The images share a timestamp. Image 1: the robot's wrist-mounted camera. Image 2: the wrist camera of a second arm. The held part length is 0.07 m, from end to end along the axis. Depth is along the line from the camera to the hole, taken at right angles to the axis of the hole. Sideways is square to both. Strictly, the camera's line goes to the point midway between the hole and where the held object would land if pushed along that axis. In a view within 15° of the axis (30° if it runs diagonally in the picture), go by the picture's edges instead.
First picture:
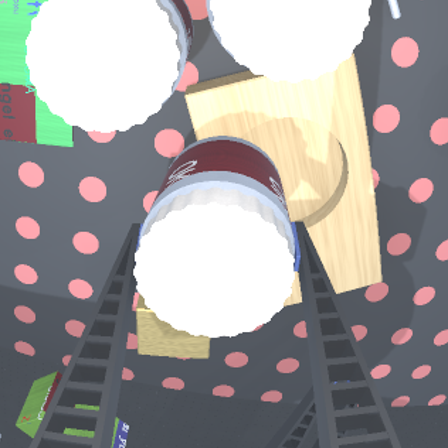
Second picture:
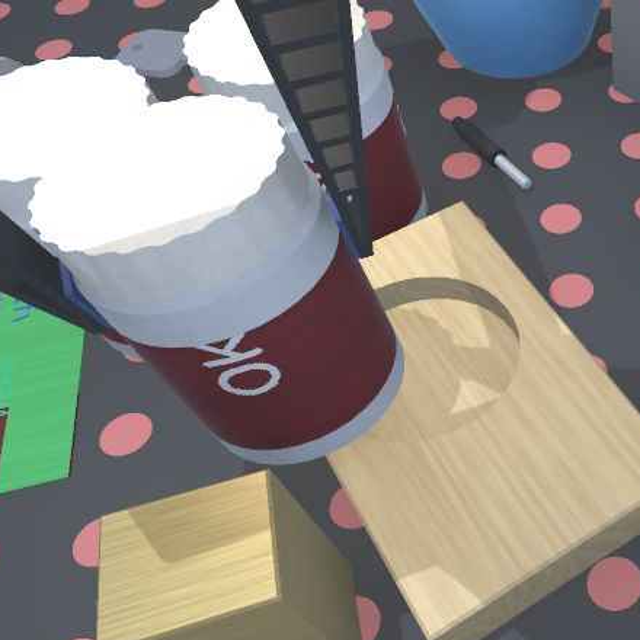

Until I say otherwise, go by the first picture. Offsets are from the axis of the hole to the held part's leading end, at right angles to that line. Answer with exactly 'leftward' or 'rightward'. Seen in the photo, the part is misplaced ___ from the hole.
leftward

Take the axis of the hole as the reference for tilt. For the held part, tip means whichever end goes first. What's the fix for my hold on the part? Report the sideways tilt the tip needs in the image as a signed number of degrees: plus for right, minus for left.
-2°

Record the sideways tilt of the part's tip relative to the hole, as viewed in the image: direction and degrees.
Right, 2°

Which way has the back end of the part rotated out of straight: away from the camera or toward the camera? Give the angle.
Toward the camera, 5°

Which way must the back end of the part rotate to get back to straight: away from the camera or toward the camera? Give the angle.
Away from the camera, 5°

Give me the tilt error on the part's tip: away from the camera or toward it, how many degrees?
Away from the camera, 5°
